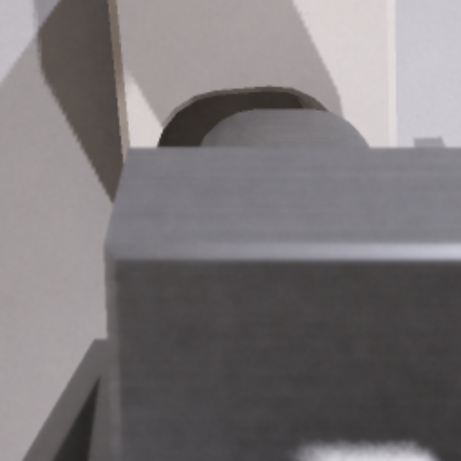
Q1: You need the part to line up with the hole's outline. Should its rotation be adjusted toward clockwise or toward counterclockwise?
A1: It should be adjusted toward counterclockwise.

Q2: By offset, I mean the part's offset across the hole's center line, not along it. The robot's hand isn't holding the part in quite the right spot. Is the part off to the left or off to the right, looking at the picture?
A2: It's off to the right.

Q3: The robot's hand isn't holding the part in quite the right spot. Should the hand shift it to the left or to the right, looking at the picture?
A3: It should shift it to the left.

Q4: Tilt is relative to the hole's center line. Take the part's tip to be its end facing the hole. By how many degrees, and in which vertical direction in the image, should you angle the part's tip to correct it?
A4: 7° down

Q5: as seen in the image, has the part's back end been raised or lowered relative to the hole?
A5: it's been lowered.
